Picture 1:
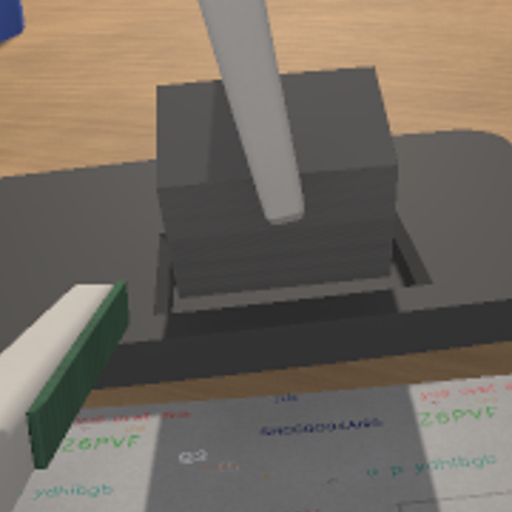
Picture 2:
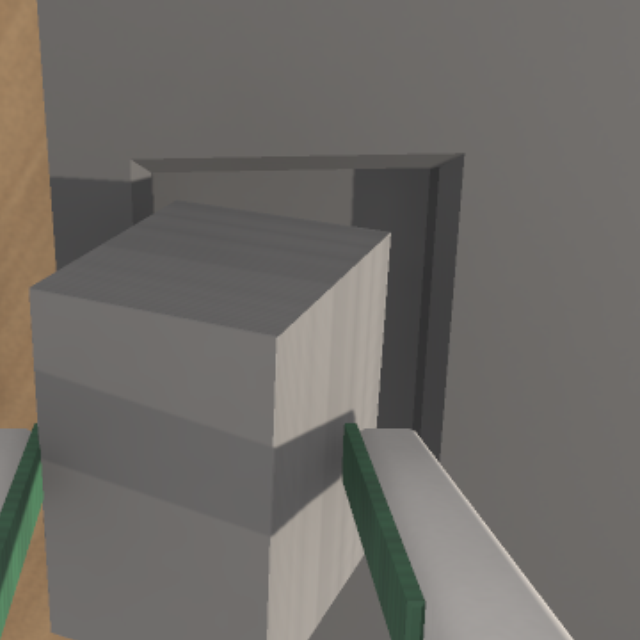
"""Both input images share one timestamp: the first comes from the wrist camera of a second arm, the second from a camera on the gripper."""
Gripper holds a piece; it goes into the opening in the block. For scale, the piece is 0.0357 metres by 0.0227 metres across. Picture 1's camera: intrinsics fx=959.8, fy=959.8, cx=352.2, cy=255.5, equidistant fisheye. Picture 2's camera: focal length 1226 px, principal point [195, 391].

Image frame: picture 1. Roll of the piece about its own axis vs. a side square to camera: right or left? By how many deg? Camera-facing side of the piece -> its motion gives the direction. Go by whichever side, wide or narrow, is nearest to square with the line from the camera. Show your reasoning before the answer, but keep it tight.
Across its leading end, its midline runs from [177, 246] to [379, 226]
Square to the camera, that would run from [177, 243] to [380, 229]
So it's rolled about 2° right
Answer: 2 deg right

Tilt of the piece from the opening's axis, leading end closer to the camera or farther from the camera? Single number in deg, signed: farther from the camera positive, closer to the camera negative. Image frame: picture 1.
+26

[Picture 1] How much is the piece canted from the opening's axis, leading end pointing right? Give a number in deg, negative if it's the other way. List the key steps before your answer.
Leading end at [278, 236]
10 mm back along its center line: [276, 198]
If it were straight, that would be at [274, 183]
The difference has a component of 0.8 px right
At about 5.93 px/mm, that's 0.8 / 5.93 = 0.1 mm
Its rear end leans asin(0.1 / 10) = 1° that way, so its leading end points left
Answer: -1

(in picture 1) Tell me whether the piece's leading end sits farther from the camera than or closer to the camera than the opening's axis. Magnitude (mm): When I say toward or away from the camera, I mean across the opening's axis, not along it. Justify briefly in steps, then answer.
Picture 1: leading end at [278, 236], opening at [285, 257]
Picture 2: leading end at [275, 379], opening at [293, 366]
Let g be the gap along the axis, d the offset away from picture 1's camera, and s the offset to the right in picture 1
s ≈ -0.9 mm
In picture 1 it looks 3.7 mm out along the axis: 0.91 g + 0.42 d = 3.7
In picture 2 it looks -2.1 mm across the axis (right is positive): 0.98 d - 0.22 s = -2.1
Solving: g = 5.1 mm, d = -2.3 mm
Answer: 2.3 mm closer

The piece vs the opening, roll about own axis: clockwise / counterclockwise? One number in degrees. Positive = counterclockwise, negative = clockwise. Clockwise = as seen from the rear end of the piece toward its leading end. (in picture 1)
-1

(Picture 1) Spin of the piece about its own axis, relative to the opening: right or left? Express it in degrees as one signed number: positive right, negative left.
-1

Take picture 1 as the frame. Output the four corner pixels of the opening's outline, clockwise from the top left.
[169, 236], [387, 213], [419, 280], [165, 308]

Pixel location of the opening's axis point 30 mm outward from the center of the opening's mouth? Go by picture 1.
[272, 95]

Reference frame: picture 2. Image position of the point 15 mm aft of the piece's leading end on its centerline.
[213, 440]

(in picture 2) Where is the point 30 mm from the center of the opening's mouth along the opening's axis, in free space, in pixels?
[319, 513]

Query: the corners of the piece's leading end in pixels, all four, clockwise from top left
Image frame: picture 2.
[177, 199], [391, 231], [367, 549], [179, 500]

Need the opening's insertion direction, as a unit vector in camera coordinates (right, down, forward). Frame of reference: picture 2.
[0.00, -0.44, 0.90]

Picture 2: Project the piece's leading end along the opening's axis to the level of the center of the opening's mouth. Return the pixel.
[272, 358]

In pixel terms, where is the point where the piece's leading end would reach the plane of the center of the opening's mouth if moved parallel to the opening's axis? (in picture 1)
[281, 263]

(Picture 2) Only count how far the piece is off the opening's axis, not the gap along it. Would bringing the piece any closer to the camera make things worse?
Yes

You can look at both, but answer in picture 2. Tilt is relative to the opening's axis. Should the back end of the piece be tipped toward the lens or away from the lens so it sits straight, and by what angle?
Away from the lens, 5°

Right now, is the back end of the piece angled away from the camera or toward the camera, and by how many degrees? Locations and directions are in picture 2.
Toward the camera, 5 degrees
